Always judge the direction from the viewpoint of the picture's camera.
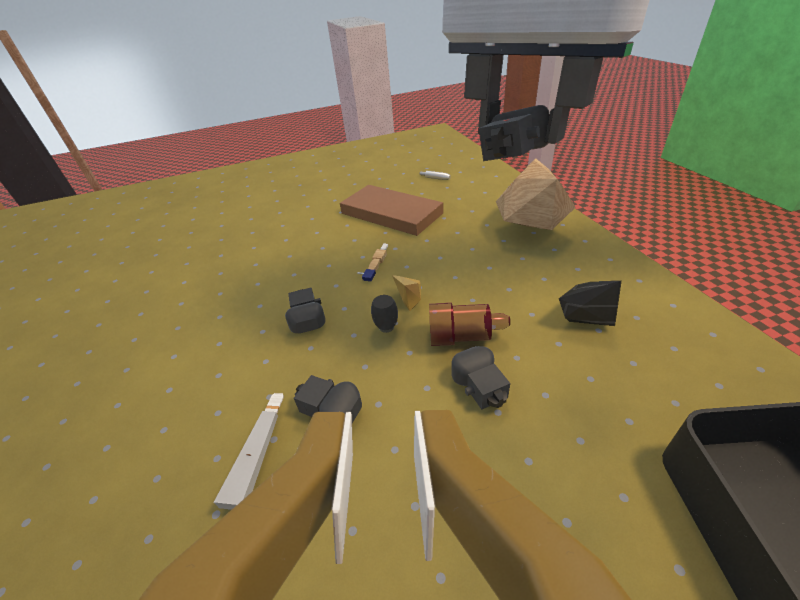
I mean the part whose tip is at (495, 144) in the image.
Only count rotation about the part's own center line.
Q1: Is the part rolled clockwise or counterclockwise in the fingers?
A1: Counterclockwise
